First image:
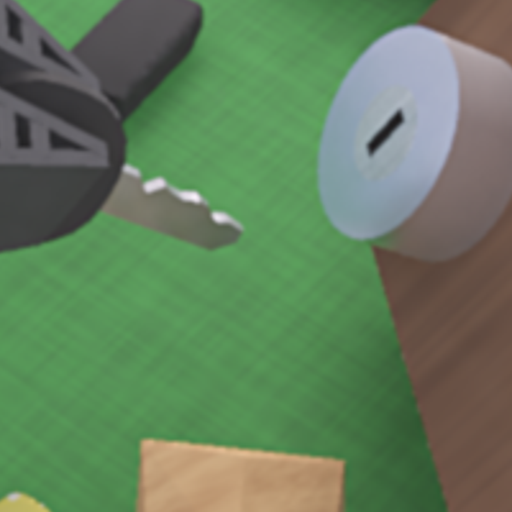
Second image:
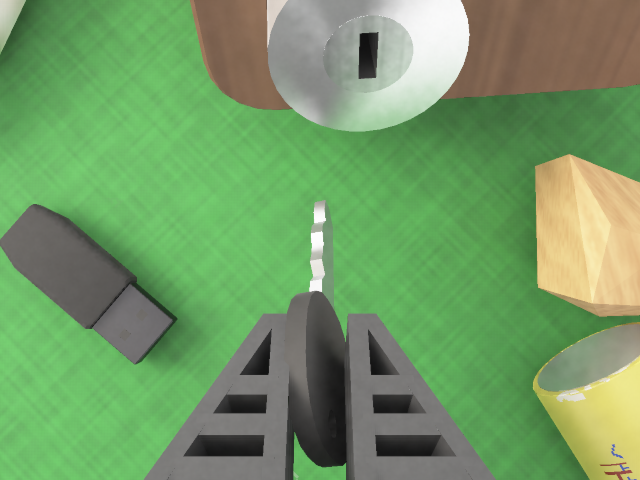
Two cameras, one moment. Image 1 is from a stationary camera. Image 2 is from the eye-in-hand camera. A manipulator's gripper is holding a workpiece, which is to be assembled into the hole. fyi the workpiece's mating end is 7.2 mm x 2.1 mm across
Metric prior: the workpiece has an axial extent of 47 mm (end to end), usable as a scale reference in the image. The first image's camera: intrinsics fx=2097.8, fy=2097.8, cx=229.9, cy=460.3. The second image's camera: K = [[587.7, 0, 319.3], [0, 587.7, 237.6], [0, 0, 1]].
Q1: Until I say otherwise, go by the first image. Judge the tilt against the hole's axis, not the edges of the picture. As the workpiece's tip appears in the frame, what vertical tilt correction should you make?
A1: Tip tilted up

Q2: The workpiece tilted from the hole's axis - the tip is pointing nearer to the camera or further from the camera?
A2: Nearer

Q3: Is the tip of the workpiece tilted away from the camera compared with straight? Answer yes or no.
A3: no

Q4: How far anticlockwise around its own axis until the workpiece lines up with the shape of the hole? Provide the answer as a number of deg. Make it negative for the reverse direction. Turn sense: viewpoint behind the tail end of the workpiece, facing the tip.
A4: -16

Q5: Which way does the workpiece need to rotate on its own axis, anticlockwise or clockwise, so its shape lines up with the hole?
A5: Clockwise

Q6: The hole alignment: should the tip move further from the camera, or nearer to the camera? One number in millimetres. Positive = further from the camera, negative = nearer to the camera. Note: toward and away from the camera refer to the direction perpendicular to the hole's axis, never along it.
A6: -25.8

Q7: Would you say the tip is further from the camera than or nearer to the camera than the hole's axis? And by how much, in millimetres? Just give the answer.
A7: 25.8 mm further

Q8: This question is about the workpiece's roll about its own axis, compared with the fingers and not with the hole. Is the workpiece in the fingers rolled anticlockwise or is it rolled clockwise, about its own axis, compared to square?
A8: Anticlockwise
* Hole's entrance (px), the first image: [385, 132]
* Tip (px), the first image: [237, 233]
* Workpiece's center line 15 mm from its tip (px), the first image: [151, 201]
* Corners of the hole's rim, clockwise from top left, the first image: [400, 106], [405, 121], [370, 159], [365, 144]
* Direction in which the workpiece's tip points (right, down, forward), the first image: [0.82, 0.24, 0.52]
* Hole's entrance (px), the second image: [368, 56]
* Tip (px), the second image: [321, 204]
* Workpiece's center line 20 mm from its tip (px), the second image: [322, 296]
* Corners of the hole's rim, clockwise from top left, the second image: [359, 33], [378, 31], [376, 77], [358, 78]
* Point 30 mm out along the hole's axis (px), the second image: [397, 214]
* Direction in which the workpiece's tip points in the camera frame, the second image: [0.00, -0.80, 0.60]
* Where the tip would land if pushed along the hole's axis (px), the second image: [321, 201]
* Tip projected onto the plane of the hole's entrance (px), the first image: [242, 235]

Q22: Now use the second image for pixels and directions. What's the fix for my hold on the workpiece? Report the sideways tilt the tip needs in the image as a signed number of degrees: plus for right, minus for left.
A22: -4°

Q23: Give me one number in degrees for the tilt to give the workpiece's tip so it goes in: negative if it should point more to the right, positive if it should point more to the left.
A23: +4°
